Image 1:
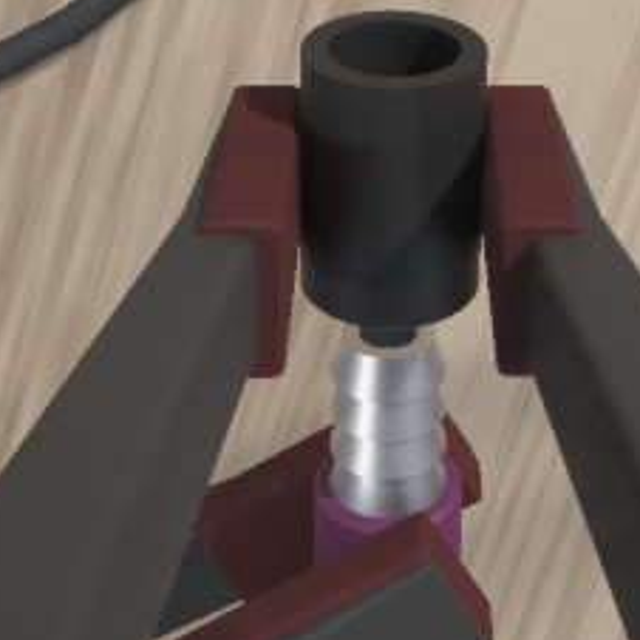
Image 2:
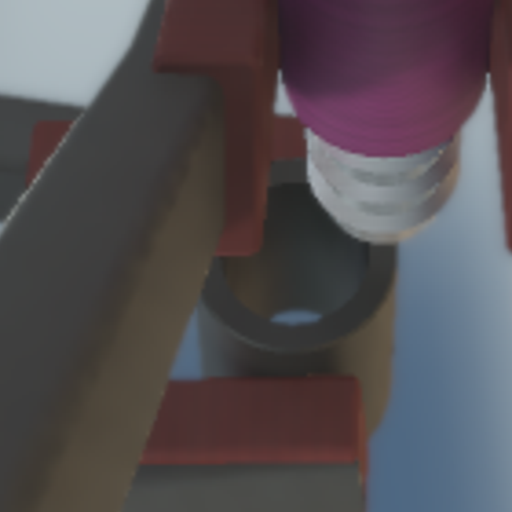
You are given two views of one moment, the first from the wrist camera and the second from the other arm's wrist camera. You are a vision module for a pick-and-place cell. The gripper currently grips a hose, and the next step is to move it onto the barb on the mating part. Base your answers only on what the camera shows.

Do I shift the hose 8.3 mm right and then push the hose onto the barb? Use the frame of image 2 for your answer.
Yes. It's already straight, so go ahead.
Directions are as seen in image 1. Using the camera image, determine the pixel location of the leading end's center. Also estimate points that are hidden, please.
[389, 279]
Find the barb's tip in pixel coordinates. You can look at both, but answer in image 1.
[388, 331]
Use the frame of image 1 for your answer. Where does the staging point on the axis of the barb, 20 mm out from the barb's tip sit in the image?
[388, 173]
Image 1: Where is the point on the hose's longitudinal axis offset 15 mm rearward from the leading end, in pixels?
[392, 154]
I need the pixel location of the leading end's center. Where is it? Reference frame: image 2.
[295, 250]
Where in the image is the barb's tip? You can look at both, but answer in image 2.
[383, 188]
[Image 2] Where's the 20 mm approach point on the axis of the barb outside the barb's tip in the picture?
[382, 295]
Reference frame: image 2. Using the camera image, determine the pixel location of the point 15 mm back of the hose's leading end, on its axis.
[296, 323]
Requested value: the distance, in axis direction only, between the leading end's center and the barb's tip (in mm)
11.7 mm
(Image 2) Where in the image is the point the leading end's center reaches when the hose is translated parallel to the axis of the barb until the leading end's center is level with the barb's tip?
[292, 186]
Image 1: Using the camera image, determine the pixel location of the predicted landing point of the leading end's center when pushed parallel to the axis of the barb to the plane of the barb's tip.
[389, 374]
